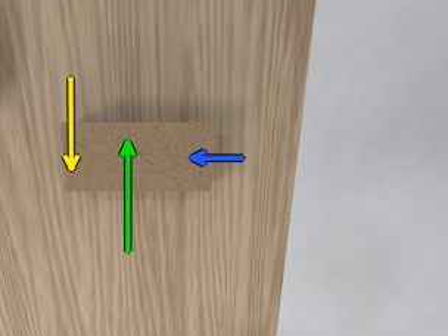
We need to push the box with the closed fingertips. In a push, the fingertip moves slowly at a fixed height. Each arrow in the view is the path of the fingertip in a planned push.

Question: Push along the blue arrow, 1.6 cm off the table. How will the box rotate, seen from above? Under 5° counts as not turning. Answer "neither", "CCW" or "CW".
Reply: neither

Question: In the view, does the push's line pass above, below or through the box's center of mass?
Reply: Through it

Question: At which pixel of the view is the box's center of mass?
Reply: (138, 157)

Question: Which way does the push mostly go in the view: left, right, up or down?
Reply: left
